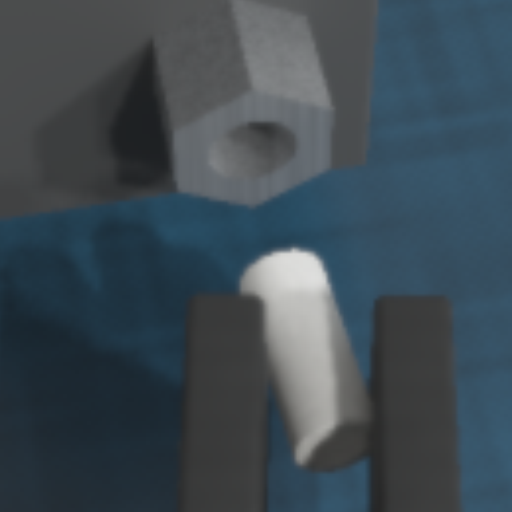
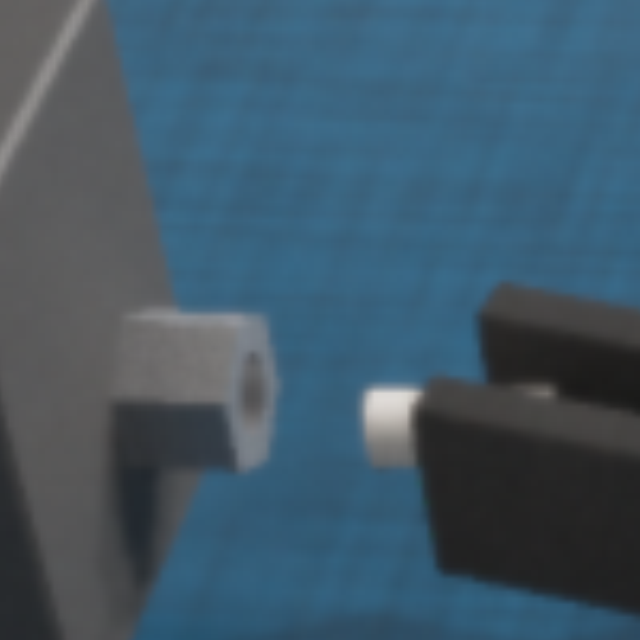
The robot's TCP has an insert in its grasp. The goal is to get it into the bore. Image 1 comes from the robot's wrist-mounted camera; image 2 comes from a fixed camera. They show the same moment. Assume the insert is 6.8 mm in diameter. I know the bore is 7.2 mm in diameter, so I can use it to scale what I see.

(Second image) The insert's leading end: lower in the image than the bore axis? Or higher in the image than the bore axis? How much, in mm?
lower, 3 mm

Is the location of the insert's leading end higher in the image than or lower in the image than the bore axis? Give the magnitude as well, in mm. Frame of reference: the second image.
lower, 3 mm

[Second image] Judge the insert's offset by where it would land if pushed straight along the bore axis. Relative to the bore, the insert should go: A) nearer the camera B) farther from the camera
A

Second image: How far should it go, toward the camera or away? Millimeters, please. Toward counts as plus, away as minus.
+2 mm
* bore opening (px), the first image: (253, 150)
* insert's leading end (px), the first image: (280, 278)
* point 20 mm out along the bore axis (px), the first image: (304, 355)
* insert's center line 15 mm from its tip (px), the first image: (334, 433)
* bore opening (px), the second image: (252, 394)
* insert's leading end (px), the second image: (375, 430)
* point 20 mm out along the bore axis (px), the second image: (476, 405)
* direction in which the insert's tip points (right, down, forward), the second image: [-1.00, 0.01, 0.07]
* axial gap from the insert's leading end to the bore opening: 10 mm
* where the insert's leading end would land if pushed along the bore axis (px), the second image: (259, 424)
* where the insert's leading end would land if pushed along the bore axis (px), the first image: (255, 177)

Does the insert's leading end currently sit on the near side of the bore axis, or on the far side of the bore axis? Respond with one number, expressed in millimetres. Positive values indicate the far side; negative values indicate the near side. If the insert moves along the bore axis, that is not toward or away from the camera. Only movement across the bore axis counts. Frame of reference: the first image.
3

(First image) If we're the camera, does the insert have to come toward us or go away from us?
toward us
